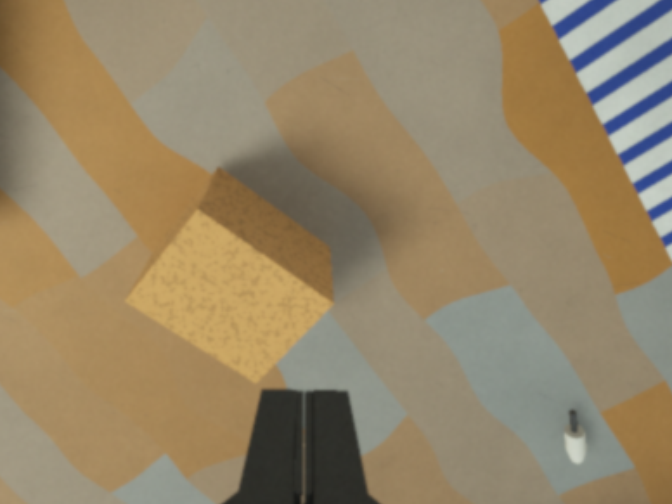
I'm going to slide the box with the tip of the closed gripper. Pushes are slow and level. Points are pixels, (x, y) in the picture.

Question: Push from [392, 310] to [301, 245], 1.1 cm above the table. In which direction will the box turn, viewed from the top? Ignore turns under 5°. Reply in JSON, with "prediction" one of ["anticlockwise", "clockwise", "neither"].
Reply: {"prediction": "anticlockwise"}
